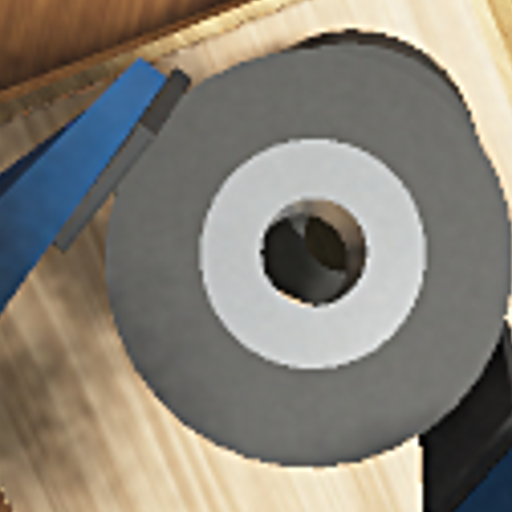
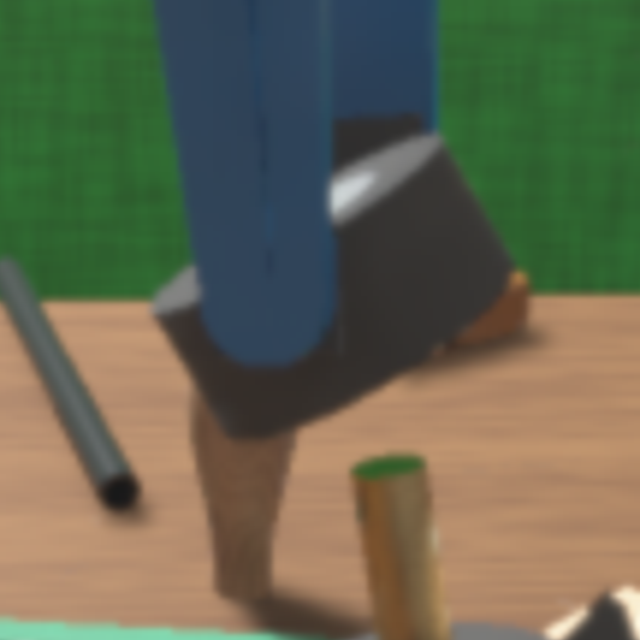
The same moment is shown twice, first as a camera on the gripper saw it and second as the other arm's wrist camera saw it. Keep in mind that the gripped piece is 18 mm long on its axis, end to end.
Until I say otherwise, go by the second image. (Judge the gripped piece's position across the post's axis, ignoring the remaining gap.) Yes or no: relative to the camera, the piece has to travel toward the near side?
No

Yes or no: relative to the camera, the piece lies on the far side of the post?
No

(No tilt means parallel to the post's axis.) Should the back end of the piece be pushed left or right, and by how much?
Right, 22°

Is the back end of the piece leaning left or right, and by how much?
Left, 22°

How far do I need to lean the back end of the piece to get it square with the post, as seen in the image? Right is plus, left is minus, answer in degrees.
22°
